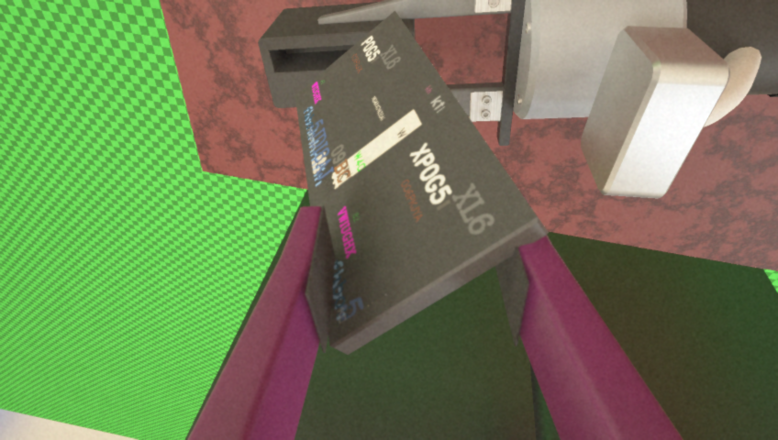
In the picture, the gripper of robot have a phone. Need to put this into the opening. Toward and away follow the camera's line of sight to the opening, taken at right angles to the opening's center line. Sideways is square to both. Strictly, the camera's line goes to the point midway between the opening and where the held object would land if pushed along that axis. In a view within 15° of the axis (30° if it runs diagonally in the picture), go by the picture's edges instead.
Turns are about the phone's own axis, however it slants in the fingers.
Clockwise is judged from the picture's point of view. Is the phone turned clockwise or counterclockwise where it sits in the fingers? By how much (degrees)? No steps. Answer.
31° counterclockwise
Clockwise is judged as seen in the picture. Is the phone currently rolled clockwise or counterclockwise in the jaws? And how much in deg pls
31° counterclockwise
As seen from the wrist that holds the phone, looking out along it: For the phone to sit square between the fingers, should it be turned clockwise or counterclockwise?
Clockwise
